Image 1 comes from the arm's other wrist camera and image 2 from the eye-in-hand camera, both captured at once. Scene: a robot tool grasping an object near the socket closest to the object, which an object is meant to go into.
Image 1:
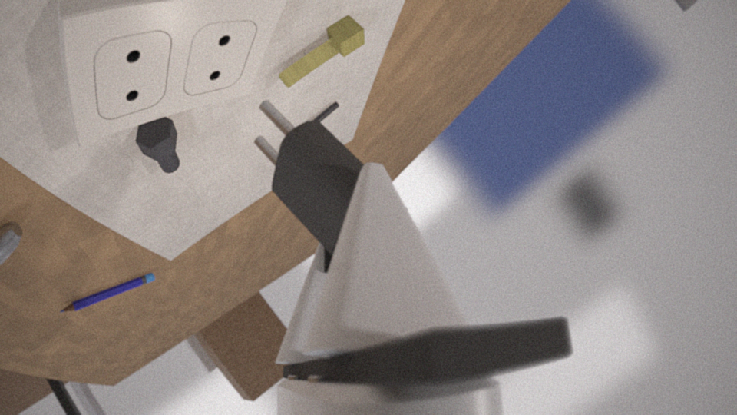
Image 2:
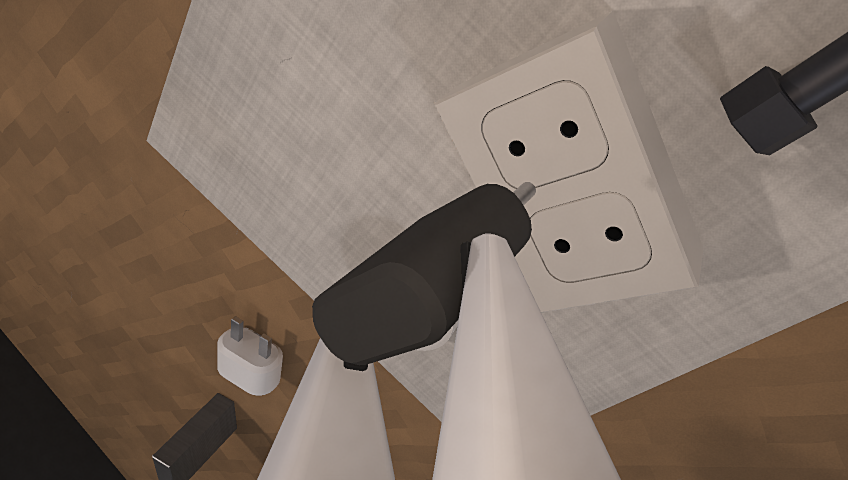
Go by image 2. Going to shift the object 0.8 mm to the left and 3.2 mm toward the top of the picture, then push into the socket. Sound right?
No. Swing the object's rear end 5° to the right and 2° toward the bottom of the picture, pivoting on its tip. Turn it 9° clockwise, as seen from its rear end. Then make that move, and push it straight in.
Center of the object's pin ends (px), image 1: (260, 122)
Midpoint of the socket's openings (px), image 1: (219, 58)
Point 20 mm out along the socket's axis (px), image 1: (240, 87)
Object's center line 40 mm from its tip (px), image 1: (333, 199)
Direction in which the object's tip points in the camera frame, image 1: [-0.70, -0.71, 0.10]
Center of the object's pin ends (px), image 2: (501, 202)
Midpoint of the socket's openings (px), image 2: (542, 139)
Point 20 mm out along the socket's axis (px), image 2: (523, 162)
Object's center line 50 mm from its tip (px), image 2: (400, 293)
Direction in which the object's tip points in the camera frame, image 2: [0.52, -0.43, 0.74]
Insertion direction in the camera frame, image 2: [0.44, -0.49, 0.75]
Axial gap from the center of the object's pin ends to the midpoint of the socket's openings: 40.9 mm
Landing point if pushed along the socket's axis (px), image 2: (543, 148)
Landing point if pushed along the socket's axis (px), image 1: (213, 57)
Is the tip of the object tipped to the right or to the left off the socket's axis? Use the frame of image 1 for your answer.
Left
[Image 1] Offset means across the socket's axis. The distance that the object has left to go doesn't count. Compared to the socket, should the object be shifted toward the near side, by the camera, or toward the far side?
Toward the far side, 2.7 mm.
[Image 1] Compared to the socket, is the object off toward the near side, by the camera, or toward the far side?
Toward the near side, 2.7 mm.
